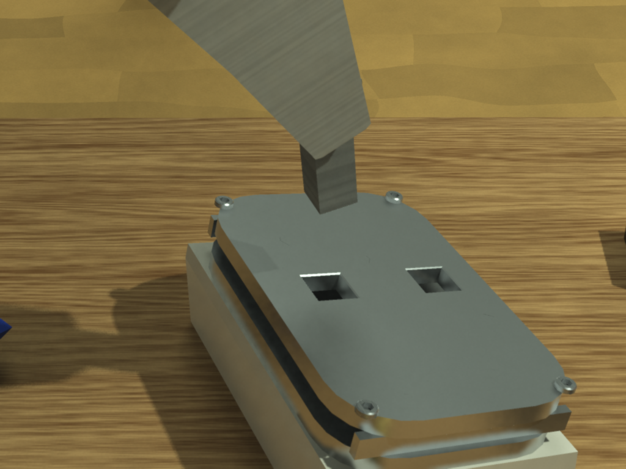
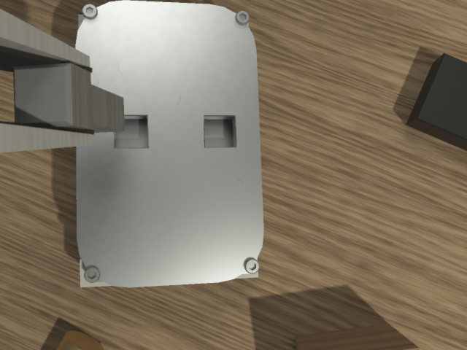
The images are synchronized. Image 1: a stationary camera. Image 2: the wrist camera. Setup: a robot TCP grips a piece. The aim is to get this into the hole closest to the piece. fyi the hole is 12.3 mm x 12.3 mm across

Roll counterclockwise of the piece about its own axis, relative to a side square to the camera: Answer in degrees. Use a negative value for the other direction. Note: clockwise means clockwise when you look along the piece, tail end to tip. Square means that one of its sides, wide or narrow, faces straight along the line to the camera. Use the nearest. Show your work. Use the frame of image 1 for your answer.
Across its tip, its midline runs from [312, 203] to [349, 191]
Square to the camera, that would run from [310, 199] to [351, 196]
So it's rolled about 21° counterclockwise
Answer: 21
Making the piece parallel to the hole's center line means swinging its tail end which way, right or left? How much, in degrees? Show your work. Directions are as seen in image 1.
Tip at [330, 197]
10 mm back along its center line: [328, 168]
If it were straight, that would be at [338, 164]
The difference has a component of 9.0 px left
At about 3.84 px/mm, that's 9.0 / 3.84 = 2.3 mm
Its tail end leans asin(2.3 / 10) = 13° that way, so its tip points right
Answer: right, 13 degrees
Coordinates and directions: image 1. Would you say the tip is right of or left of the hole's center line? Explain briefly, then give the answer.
Tip at [330, 197], hole at [329, 286]
Gap along the axis ≈ 28.8 mm
Pushed straight in, it lands at [309, 288]
Its miss has a component of 19.7 px left
Scale that way ≈ 3.6 px/mm
Offset = 19.7 / 3.6 = 5.5 mm
Answer: left
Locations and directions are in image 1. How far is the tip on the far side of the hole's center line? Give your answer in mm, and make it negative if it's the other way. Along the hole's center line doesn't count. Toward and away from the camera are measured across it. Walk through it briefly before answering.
Tip at [330, 197], hole at [329, 286]
Gap along the axis ≈ 28.8 mm
Pushed straight in, it lands at [309, 288]
Its miss has a component of 6.4 px toward the camera
Scale that way ≈ 1.86 px/mm
Offset = 6.4 / 1.86 = 3.4 mm
Answer: -3.4
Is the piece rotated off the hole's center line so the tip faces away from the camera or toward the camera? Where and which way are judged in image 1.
away
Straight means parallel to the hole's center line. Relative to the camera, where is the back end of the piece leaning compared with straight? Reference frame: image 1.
Toward the camera
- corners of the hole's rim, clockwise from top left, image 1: [301, 275], [340, 273], [358, 297], [319, 300]
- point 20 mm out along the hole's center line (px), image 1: [345, 225]
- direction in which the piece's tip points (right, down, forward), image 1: [0.07, 0.74, 0.66]
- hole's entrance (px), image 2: [131, 131]
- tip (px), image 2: [108, 115]
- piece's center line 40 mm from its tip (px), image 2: [41, 95]
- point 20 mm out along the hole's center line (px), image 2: [129, 120]
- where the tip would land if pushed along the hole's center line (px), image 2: [113, 131]
